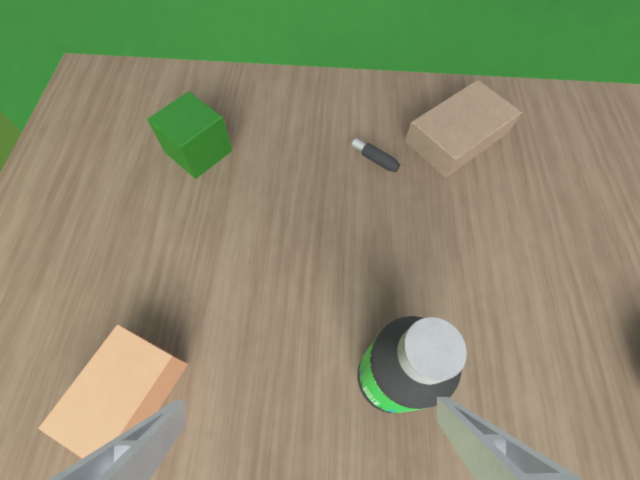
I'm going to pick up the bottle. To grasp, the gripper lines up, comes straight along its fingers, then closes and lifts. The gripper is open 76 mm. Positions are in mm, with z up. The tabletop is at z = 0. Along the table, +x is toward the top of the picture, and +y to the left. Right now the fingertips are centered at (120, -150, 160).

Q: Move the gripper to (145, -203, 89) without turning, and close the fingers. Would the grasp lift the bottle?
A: Yes.
